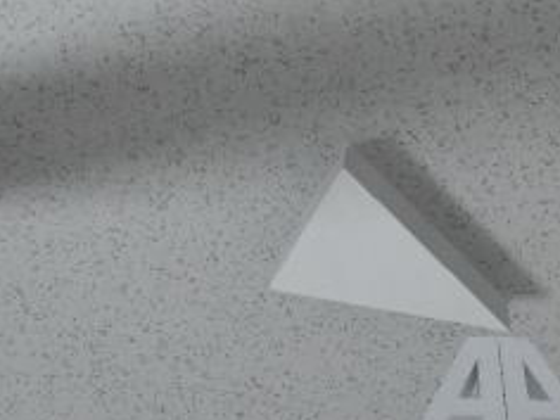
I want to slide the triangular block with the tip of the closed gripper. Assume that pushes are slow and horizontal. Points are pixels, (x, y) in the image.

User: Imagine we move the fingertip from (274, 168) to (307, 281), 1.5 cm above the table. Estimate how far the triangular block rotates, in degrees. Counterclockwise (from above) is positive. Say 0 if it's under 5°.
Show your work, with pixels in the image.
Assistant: In the image, it goes mostly down.
The center of mass is at (377, 249). Projected to the push's height, it's at (376, 256).
The push's line passes left of the center of mass.
Pushing down, left of the center of mass, turns it counterclockwise.
Answer: 26
